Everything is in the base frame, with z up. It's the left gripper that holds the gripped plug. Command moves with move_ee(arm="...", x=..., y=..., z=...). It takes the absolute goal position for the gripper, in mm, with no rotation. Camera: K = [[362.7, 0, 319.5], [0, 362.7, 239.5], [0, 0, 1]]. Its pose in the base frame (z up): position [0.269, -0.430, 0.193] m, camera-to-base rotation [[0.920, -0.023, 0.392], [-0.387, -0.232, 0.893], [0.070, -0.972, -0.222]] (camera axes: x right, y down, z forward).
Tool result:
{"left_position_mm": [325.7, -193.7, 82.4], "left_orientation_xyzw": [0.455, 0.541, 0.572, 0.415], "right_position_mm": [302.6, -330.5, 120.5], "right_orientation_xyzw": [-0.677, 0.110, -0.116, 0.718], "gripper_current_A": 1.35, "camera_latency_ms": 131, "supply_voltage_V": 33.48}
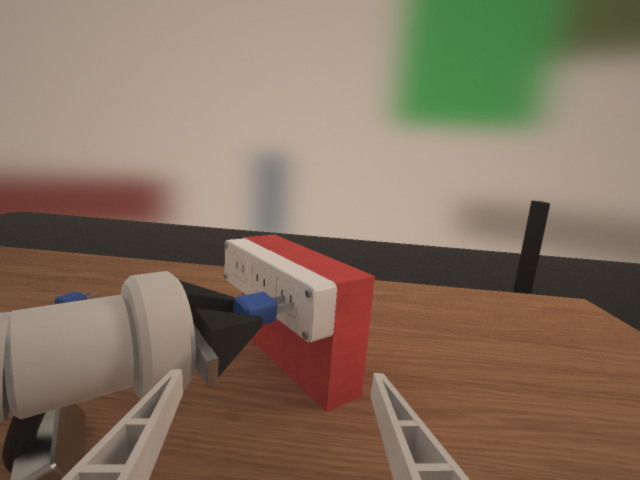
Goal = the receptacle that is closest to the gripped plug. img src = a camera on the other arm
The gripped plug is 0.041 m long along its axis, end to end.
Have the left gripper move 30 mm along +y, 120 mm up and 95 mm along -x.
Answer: move_ee(arm="left", x=230.7, y=-163.7, z=202.4)

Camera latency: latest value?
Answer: 131 ms
